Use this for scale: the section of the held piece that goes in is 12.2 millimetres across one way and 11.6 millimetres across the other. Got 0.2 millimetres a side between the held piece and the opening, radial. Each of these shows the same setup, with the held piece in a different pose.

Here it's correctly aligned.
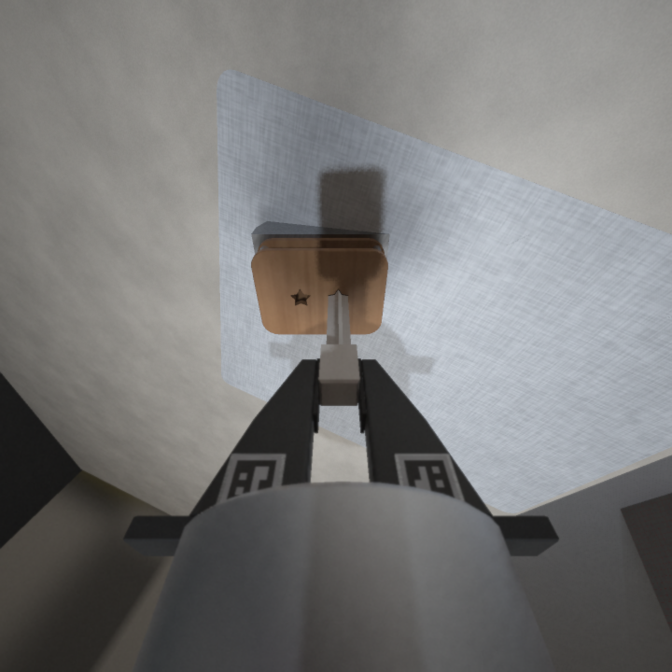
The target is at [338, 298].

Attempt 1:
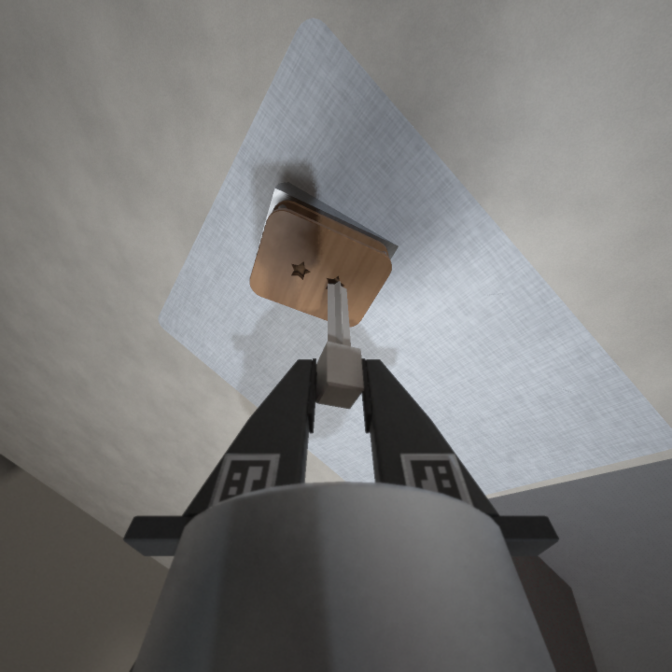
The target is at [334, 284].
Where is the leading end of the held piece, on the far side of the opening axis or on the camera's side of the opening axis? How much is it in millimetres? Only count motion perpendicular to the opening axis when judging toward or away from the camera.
3 mm to the camera's side
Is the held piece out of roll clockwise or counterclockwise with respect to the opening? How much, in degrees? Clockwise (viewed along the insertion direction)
5° counterclockwise
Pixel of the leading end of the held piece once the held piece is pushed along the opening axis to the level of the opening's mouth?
[336, 280]

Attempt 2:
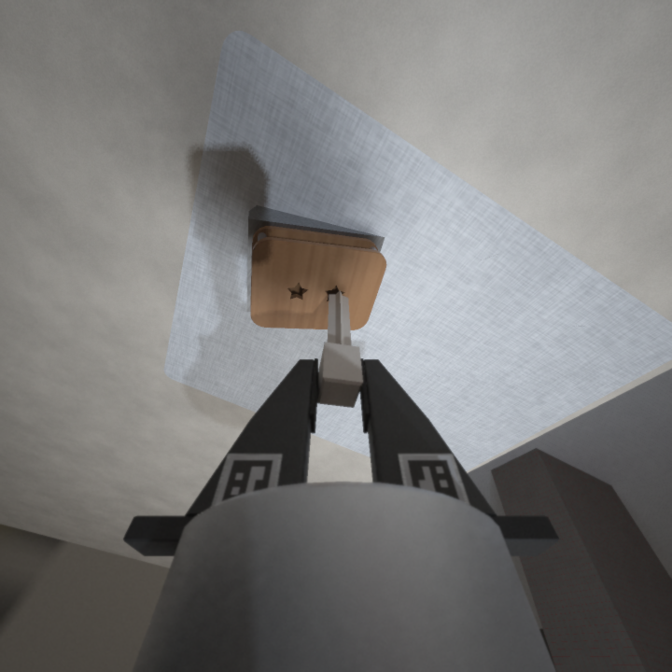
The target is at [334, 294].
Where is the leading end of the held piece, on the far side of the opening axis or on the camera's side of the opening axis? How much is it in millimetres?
1 mm to the far side
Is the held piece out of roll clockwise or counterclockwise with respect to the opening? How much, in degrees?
1° counterclockwise
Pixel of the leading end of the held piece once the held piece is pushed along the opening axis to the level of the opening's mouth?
[336, 294]

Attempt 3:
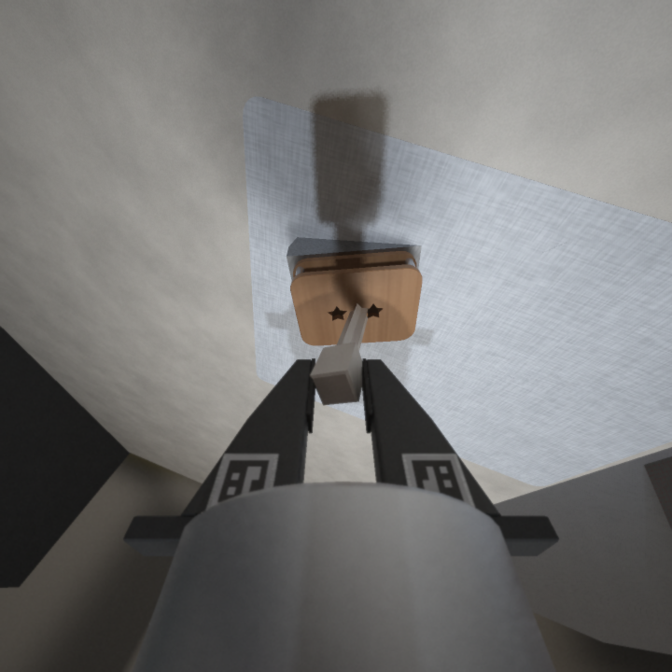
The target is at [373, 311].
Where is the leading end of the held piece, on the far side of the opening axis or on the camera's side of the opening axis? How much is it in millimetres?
4 mm to the camera's side
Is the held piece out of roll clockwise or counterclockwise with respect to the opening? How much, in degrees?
15° counterclockwise
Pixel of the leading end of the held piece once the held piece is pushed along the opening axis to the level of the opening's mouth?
[359, 309]

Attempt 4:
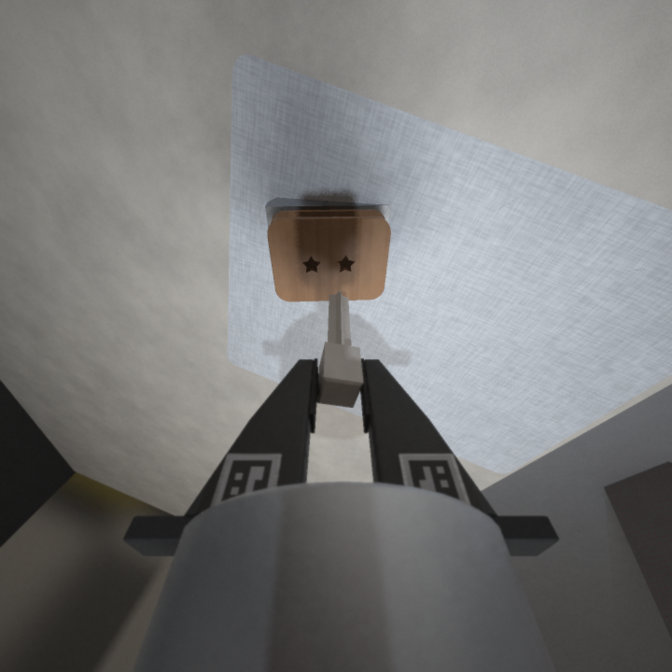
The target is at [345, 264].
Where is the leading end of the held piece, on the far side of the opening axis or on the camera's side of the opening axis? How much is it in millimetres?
8 mm to the far side
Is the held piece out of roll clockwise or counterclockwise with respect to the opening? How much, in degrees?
12° clockwise
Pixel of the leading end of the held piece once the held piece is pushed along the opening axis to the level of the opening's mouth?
[335, 276]

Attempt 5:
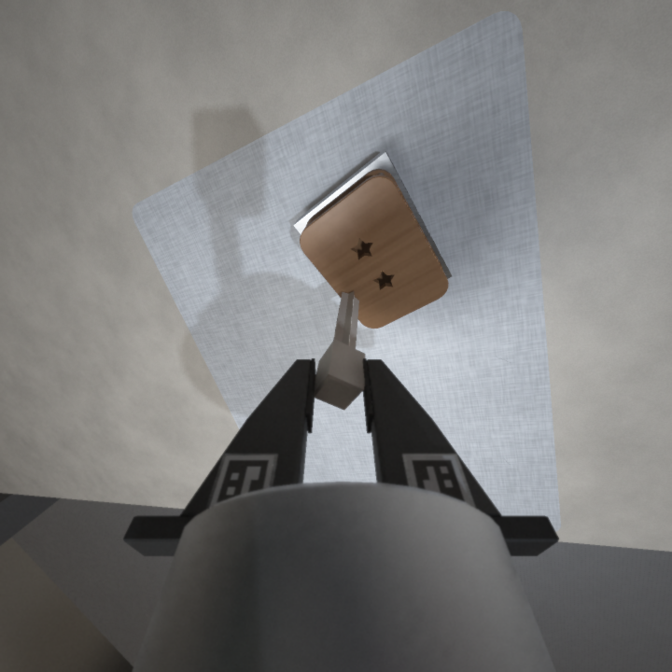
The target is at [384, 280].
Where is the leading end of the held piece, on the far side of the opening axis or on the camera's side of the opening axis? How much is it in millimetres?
12 mm to the far side
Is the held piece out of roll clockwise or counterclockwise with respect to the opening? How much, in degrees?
26° counterclockwise
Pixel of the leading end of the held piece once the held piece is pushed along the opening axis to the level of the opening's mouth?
[349, 297]

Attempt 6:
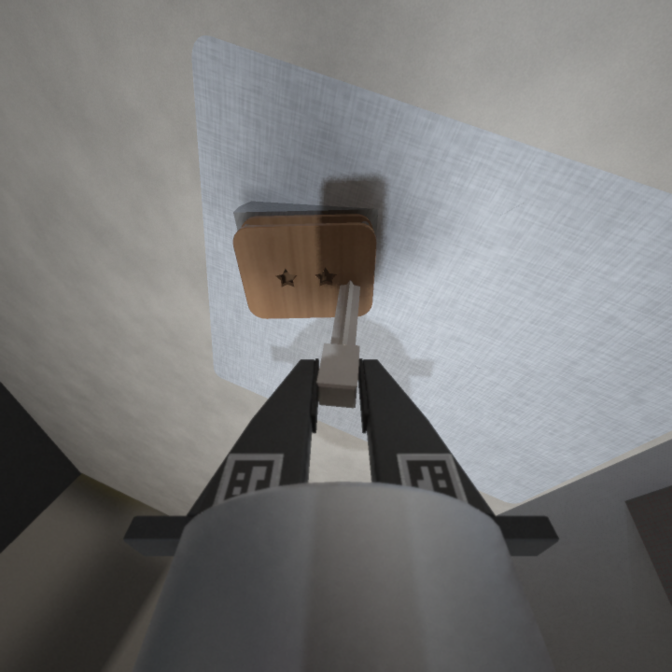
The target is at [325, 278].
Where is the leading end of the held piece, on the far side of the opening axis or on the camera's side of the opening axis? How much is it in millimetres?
6 mm to the far side
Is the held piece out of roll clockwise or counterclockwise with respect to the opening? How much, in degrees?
1° clockwise
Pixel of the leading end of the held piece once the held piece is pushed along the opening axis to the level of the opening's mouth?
[349, 286]

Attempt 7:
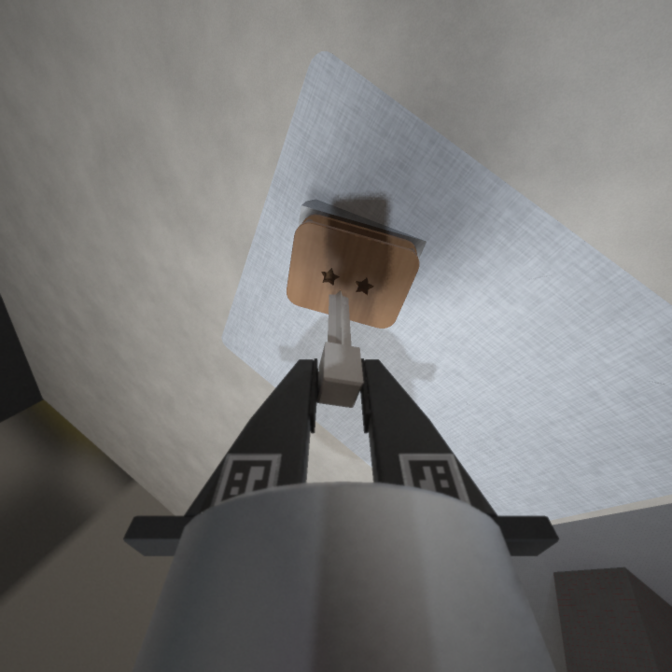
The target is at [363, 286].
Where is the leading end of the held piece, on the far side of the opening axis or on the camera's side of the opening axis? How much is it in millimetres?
3 mm to the far side
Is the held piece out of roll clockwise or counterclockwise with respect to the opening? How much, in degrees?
1° counterclockwise
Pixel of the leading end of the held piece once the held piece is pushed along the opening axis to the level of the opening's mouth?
[341, 287]
